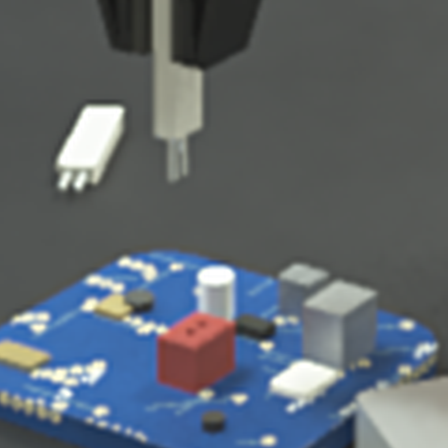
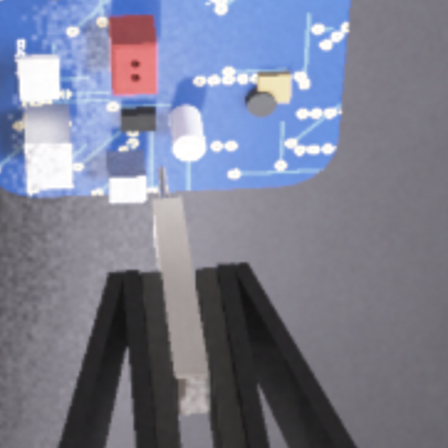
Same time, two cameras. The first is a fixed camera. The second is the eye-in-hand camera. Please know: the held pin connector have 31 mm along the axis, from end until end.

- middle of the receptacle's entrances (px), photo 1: [196, 327]
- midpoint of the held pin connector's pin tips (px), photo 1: [178, 176]
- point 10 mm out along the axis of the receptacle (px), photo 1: [196, 261]
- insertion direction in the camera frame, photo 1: [-0.03, 0.97, 0.22]
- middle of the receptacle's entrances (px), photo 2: [134, 71]
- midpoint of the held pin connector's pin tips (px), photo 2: [161, 176]
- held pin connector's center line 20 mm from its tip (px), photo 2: [180, 309]
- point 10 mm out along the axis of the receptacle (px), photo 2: [140, 118]
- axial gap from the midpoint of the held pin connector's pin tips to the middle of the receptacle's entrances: 0.0228 m
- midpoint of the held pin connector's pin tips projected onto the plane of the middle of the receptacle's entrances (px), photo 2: [147, 61]
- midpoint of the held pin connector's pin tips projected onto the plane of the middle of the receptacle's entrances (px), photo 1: [178, 329]

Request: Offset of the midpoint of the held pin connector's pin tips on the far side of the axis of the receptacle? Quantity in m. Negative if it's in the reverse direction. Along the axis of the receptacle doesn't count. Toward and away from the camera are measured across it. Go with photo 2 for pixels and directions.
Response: -0.0016

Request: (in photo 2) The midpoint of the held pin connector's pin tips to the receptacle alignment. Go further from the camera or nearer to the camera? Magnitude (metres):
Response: further, 0.0016 m

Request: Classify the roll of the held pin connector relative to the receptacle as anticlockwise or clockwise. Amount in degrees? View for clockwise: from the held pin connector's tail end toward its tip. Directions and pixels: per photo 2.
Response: Can't tell exactly from this view: somewhere between 9° clockwise and 21° anticlockwise. I'd look again from closer, or from another side.

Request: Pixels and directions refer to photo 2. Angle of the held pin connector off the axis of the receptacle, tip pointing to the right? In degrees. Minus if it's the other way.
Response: -1

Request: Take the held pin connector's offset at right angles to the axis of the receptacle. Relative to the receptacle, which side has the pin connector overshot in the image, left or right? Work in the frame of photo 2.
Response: Right

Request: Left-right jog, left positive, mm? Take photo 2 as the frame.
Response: 2.0 mm

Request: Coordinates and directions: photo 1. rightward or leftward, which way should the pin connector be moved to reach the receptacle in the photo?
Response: rightward

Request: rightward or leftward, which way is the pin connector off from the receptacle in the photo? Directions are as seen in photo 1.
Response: leftward
